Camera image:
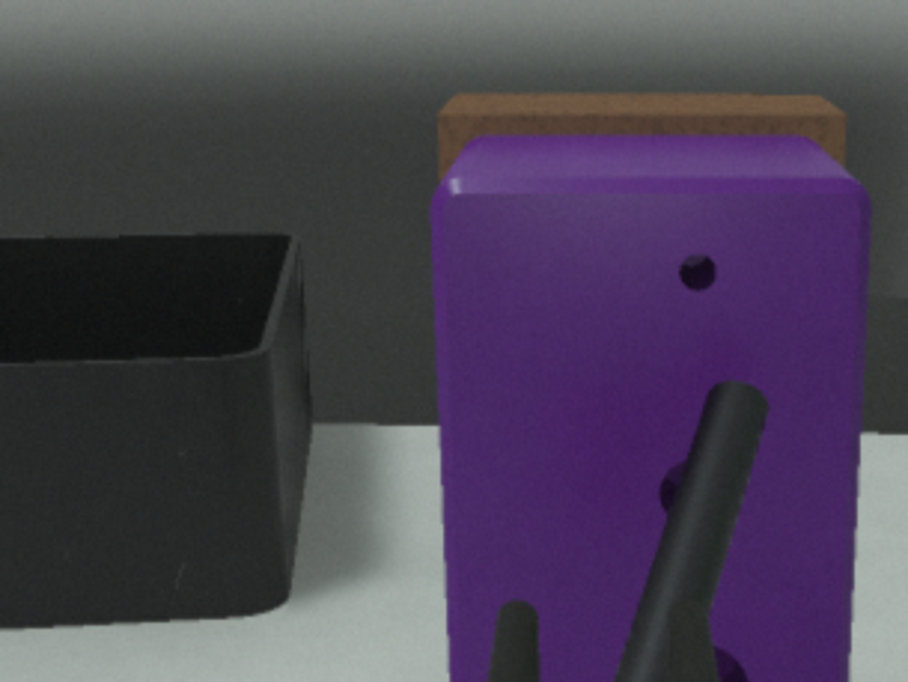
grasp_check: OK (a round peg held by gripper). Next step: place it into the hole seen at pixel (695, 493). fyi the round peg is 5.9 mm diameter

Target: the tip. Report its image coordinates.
(737,404)
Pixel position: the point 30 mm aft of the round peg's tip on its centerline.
(659,655)
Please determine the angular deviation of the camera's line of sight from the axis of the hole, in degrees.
18 deg
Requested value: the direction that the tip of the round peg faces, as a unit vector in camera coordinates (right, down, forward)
[0.24, -0.73, 0.63]
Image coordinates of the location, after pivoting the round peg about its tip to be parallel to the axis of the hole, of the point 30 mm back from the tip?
(768,505)
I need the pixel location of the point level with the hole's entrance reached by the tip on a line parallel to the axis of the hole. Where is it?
(731,383)
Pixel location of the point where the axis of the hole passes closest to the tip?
(699,518)
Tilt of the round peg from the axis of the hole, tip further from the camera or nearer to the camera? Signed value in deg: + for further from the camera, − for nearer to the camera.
-26
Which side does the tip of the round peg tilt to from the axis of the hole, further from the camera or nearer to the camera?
nearer
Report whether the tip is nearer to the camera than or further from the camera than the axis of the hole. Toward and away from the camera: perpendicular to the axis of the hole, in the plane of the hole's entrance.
nearer
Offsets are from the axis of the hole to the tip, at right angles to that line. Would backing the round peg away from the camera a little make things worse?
No
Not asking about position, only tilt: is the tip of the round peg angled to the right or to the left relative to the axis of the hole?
right
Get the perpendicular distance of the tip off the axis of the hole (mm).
11.6 mm
